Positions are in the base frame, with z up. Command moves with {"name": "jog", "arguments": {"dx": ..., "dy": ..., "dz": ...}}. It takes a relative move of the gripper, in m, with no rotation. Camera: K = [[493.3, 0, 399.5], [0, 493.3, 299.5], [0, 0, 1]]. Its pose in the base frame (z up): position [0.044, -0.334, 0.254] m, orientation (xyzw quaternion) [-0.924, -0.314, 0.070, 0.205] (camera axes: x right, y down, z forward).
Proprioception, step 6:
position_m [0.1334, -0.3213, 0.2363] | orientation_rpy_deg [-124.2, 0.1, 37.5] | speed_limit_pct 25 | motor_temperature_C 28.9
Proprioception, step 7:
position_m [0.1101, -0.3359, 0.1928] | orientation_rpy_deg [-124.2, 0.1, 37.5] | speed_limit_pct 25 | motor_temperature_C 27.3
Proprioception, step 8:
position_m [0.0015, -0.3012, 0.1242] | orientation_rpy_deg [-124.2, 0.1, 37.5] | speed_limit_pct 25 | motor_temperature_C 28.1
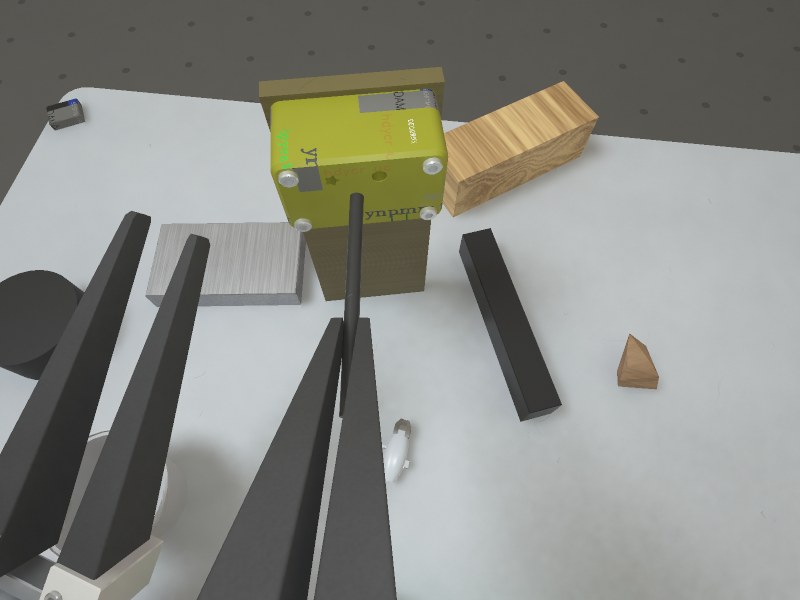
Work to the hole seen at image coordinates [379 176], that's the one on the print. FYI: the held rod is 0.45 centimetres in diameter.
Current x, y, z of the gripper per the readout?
[0.0015, -0.3012, 0.1242]

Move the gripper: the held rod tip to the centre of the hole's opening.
{"name": "jog", "arguments": {"dx": -0.0012, "dy": 0.0129, "dz": -0.0035}}

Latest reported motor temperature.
28.1 C

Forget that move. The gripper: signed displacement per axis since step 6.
[-0.1319, 0.0201, -0.1121]
